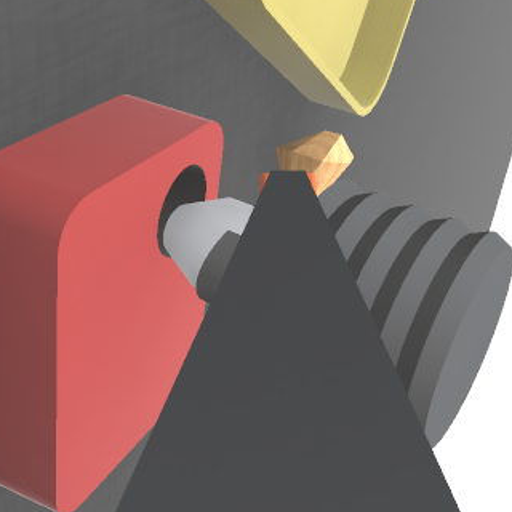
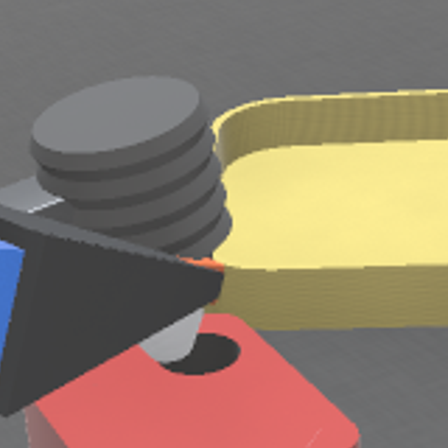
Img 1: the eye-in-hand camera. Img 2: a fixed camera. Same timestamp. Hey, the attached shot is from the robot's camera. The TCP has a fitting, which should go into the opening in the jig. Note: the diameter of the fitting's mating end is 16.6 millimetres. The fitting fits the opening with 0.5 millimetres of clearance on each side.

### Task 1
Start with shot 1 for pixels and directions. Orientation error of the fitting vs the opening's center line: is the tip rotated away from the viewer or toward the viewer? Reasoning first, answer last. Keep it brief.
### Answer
If it were straight, the fitting would be seen about 66° from end-on
It's seen about 60° from end-on
Its rear end leans 66 - 60 = 6° toward the viewer, so its tip points away from the viewer
=> away
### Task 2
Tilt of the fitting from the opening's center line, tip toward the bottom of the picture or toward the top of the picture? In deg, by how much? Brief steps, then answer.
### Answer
Tip at (178, 228)
50 mm back along its center line: (442, 337)
If it were straight, that would be at (453, 324)
The difference has a component of 15.1 px toward the bottom of the picture
At about 6.42 px/mm, that's 15.1 / 6.42 = 2.4 mm
Its rear end leans asin(2.4 / 50) = 3° that way, so its tip points toward the top of the picture
=> up, 3 deg
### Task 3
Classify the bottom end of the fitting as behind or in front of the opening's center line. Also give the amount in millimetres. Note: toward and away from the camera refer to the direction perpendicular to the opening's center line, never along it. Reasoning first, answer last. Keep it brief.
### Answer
Shot 1: tip at (178, 228), opening at (182, 211)
Shot 2: tip at (171, 350), opening at (198, 353)
Let g be the gap along the axis, d the offset away from shot 1's camera, and s the offset downward in shot 1
s ≈ 3.1 mm
In shot 1 it looks 0.3 mm out along the axis: 0.91 g + 0.41 d = 0.3
In shot 2 it looks -5.6 mm across the axis (right is positive): 0.99 d - 0.16 s = -5.6
Solving: g = 2.7 mm, d = -5.2 mm
=> in front, 5.2 mm
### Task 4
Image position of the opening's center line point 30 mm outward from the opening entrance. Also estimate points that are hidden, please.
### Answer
(335, 263)
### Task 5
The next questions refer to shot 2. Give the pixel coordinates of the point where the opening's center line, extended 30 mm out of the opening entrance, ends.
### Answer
(186, 224)
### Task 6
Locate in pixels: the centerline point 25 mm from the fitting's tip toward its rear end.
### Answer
(146, 246)
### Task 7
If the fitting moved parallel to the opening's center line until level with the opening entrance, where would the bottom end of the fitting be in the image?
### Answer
(172, 361)
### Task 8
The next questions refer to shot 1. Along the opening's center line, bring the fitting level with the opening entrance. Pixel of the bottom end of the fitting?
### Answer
(165, 223)
